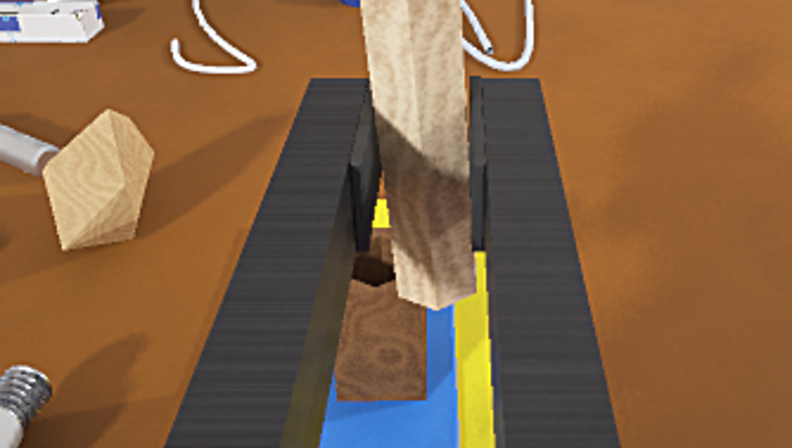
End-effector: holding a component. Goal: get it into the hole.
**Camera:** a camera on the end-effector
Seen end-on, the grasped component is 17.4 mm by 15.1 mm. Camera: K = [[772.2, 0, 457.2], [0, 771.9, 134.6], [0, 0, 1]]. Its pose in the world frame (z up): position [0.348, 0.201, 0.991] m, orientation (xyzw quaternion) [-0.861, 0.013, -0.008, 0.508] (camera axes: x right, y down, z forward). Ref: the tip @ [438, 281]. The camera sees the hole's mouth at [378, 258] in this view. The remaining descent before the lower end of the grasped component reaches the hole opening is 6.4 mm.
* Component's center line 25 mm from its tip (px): [428, 175]
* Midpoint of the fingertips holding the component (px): [426, 115]
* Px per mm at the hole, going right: 4.6
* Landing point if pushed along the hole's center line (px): [438, 306]
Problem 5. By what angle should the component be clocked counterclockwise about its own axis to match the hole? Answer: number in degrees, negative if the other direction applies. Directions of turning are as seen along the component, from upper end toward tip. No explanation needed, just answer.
+2
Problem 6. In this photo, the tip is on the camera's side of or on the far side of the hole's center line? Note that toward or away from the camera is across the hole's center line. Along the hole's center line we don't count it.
Camera's side
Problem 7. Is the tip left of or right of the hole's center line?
Right
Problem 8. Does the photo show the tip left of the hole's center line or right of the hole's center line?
Right
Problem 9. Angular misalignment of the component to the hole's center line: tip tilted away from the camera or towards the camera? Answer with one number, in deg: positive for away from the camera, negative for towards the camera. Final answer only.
+1
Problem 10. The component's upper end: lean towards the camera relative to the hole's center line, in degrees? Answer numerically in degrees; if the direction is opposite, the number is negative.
+1
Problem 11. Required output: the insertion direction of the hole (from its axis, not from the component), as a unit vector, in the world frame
[0.00, 0.00, -1.00]
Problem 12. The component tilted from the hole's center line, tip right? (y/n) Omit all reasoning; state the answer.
Yes
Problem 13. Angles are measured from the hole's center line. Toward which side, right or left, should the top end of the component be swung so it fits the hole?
right
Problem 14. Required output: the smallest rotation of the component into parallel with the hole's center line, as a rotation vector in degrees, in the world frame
[-1, 3, 0]
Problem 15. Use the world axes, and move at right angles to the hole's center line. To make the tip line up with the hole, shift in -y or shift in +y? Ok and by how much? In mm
16 mm +y
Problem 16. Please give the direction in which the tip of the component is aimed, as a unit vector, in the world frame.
[0.06, 0.03, -1.00]
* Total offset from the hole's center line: 21 mm
